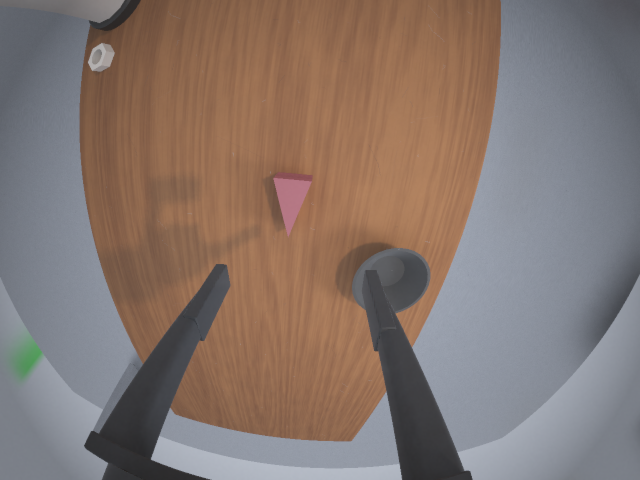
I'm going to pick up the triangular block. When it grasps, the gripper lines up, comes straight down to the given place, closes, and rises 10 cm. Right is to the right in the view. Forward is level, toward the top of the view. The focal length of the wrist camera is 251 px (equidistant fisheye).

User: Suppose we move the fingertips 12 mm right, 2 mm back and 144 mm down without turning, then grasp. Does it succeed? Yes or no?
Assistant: No

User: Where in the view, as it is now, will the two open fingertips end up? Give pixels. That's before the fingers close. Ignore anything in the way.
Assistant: (289, 196) and (353, 198)

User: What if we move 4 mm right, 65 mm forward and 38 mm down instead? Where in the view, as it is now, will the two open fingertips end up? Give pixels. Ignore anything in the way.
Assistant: (245, 131) and (367, 134)

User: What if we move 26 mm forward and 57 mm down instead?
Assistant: (252, 191) and (352, 194)
